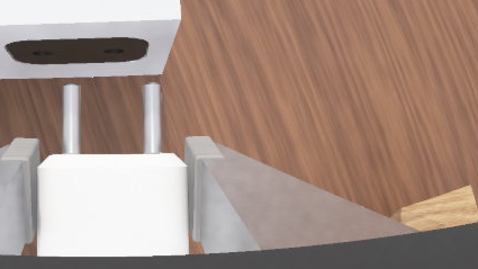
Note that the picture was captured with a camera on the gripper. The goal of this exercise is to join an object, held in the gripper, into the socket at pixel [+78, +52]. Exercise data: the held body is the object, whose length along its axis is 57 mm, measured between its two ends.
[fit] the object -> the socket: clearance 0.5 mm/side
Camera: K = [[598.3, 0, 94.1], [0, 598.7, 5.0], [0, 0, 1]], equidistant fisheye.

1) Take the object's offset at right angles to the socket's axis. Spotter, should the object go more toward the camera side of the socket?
No
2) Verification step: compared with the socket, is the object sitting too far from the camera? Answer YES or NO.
NO
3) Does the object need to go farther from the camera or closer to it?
Farther from the camera, by 14.5 mm.
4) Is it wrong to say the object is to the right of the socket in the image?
No
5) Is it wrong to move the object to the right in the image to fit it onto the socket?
Yes
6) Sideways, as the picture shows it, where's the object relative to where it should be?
Too far right
